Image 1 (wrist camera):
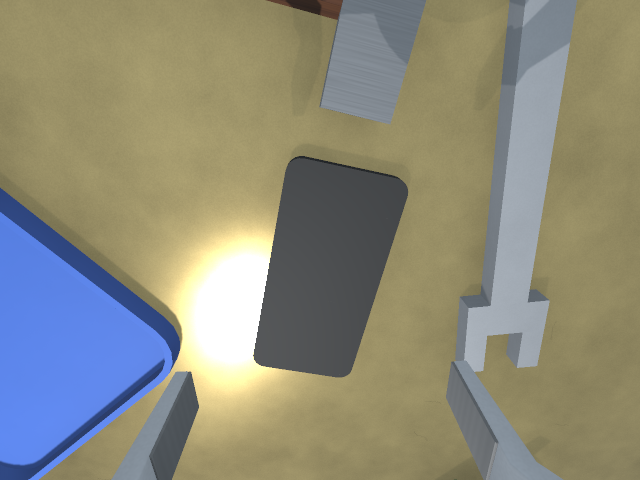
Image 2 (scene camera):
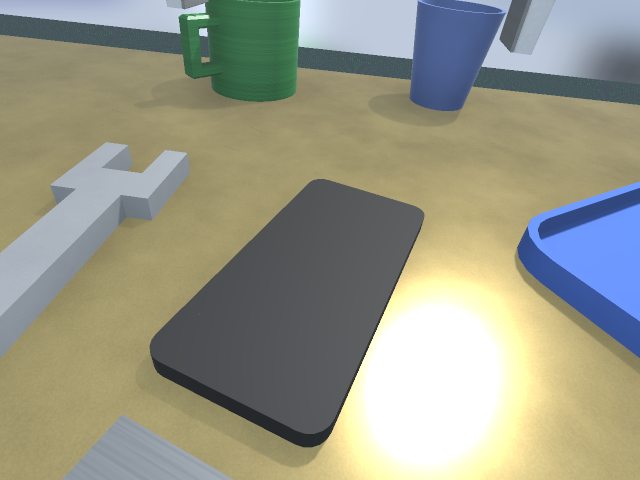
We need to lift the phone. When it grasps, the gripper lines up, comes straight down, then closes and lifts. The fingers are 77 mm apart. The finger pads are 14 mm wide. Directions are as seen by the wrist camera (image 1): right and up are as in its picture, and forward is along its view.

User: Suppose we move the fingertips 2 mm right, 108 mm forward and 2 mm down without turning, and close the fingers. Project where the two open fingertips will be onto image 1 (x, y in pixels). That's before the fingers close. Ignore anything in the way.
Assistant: [263, 314] and [384, 310]

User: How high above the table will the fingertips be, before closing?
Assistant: 6 mm

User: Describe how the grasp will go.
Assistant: A finger hits the phone on the way in.
